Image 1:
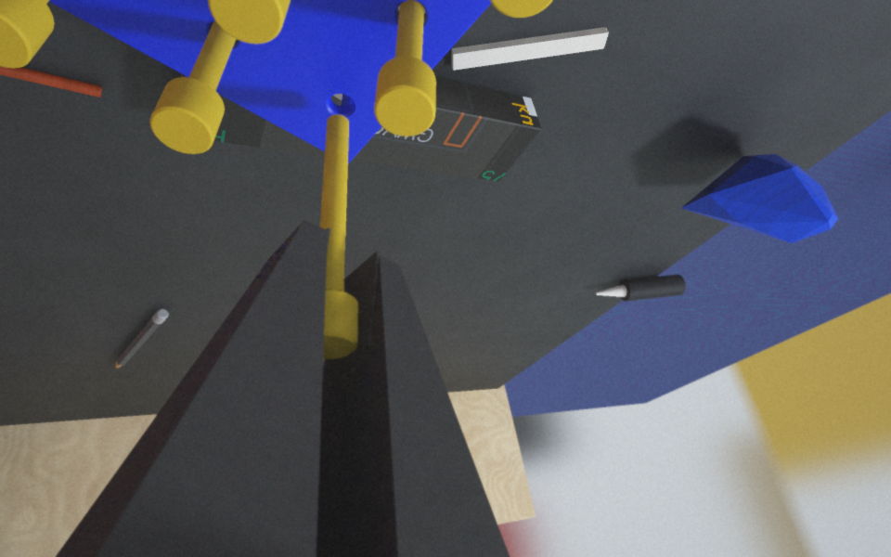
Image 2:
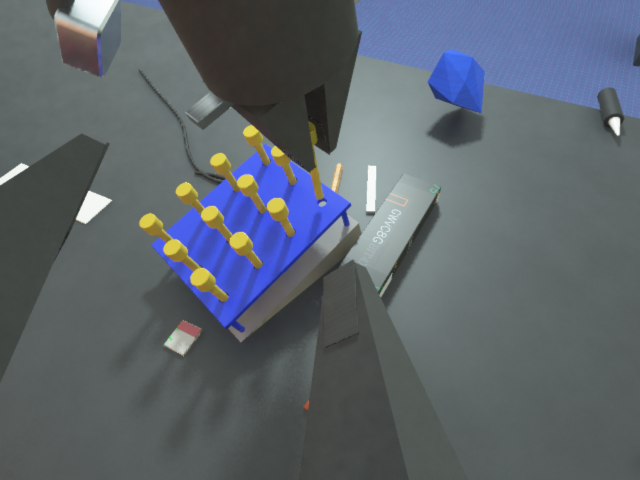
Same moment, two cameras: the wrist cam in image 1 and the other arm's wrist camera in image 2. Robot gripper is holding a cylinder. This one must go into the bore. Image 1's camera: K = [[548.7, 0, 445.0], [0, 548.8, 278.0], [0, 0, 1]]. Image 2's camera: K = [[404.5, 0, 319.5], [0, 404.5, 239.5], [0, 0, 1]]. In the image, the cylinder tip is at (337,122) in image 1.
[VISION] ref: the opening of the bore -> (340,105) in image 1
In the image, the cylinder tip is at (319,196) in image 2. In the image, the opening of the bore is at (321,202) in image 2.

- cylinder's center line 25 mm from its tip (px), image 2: (314,175)
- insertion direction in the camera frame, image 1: [0.00, -0.81, 0.58]
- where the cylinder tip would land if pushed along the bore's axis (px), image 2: (321,202)
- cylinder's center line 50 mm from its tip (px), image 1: (330,270)
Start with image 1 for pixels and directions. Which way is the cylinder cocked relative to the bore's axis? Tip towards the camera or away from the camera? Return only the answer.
towards
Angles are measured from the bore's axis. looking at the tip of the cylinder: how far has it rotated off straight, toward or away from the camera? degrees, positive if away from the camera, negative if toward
-3°
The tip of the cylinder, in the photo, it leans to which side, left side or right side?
left
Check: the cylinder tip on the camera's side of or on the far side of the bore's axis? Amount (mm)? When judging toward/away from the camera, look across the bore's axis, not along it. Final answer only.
camera's side, 0.1 mm
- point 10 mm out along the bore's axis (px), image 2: (319,195)
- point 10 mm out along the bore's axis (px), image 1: (336,128)
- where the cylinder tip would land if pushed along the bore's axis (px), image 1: (341,105)
